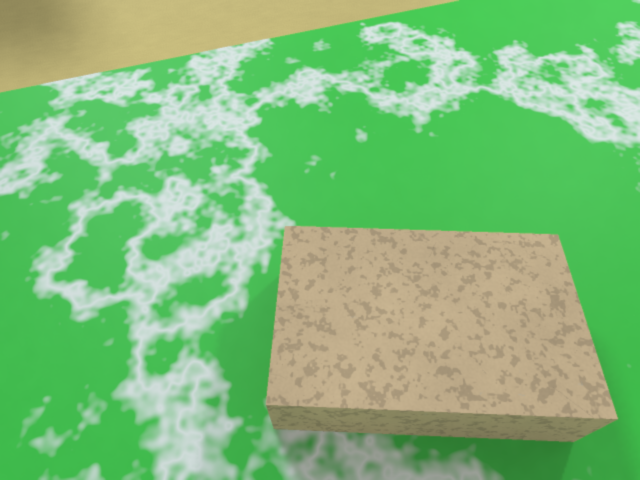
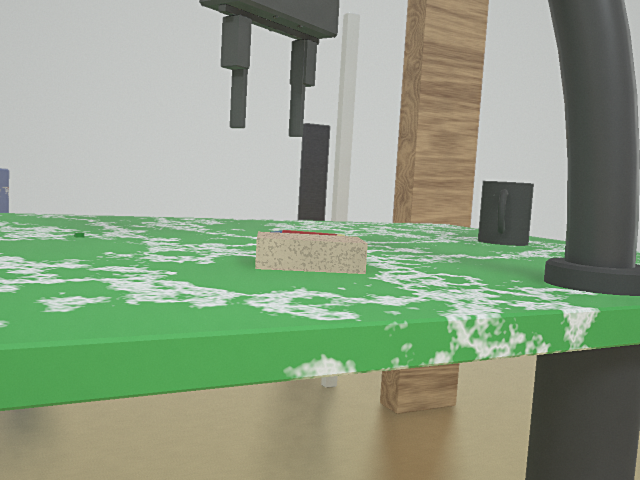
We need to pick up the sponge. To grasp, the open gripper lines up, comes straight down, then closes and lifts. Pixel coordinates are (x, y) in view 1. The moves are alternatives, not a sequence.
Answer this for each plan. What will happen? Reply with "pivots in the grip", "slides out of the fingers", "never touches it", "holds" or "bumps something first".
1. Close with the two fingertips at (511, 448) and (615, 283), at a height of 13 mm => slides out of the fingers
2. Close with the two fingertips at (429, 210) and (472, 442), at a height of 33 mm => never touches it
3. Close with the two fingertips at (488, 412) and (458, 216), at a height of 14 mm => bumps something first
